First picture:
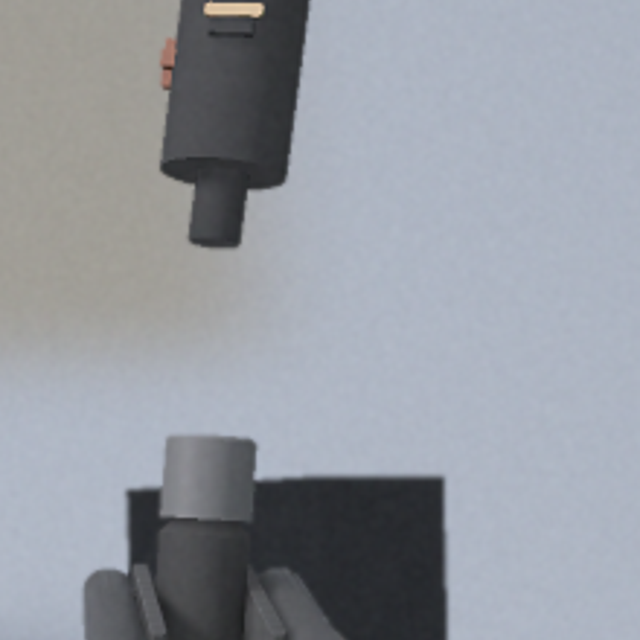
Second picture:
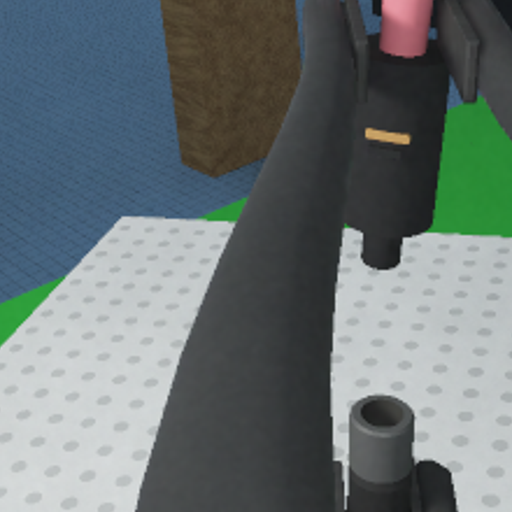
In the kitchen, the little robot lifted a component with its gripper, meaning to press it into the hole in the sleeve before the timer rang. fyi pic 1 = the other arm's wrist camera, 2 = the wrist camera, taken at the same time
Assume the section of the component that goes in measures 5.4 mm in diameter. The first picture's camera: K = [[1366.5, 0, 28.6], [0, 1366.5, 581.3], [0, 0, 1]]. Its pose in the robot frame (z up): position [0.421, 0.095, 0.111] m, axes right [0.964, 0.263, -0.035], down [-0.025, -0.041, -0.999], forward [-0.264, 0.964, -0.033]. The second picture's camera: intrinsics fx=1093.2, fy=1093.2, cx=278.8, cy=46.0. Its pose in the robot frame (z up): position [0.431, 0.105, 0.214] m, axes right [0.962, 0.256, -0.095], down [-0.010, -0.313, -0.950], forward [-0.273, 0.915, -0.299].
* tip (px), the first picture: [213, 243]
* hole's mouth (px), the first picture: [211, 437]
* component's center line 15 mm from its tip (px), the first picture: [233, 95]
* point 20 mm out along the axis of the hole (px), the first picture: [225, 231]
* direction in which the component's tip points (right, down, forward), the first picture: [-0.12, 0.99, 0.06]
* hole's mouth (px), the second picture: [382, 413]
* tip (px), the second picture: [380, 260]
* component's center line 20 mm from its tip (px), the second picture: [394, 126]
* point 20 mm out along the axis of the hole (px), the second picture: [387, 286]
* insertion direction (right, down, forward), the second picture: [0.00, 0.94, 0.33]
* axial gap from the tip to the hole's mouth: 20.0 mm
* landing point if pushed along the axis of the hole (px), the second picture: [375, 383]
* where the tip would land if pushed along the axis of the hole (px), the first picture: [200, 440]

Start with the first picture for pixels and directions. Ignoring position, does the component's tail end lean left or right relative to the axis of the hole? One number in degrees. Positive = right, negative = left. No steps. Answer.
3

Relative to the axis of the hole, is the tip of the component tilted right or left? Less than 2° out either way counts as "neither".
left

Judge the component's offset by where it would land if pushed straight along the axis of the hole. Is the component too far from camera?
Yes

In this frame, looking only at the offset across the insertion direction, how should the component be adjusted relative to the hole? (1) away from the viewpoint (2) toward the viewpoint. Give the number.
2

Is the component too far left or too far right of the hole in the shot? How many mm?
Left, 1.1 mm

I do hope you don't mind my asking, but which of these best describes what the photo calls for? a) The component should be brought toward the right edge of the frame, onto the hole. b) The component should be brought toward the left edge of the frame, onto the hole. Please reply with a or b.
a

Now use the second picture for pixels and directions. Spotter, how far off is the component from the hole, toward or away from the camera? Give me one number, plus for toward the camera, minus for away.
-6.6 mm
